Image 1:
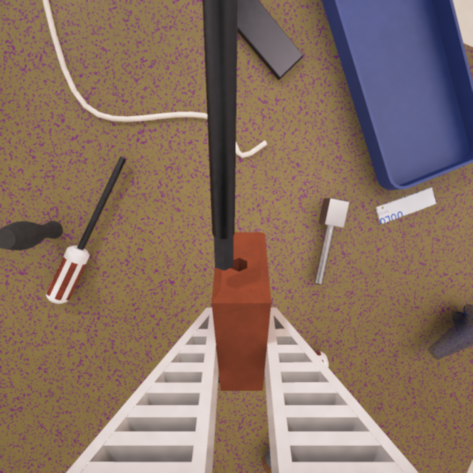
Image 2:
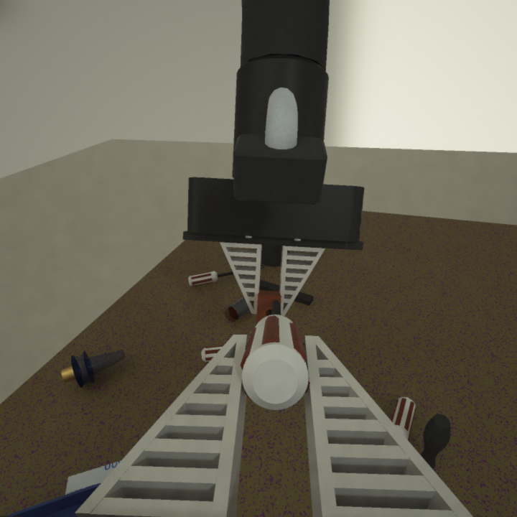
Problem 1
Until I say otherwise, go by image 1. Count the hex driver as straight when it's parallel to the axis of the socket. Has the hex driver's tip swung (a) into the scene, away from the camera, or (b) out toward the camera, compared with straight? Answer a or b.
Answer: b

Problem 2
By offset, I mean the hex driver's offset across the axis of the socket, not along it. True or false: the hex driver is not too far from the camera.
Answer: True

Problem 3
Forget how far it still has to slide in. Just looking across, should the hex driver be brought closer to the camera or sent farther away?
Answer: farther away

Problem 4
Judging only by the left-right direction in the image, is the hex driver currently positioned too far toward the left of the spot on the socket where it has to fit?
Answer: Yes

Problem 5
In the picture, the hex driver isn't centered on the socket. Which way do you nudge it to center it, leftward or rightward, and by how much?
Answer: Rightward, 4 mm

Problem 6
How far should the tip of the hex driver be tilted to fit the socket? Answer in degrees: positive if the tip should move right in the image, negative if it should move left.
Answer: +2°

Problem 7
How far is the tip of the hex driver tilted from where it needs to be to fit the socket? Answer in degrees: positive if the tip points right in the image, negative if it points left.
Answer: -2°

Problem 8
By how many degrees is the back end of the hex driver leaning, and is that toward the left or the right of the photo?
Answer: 2°, toward the right.
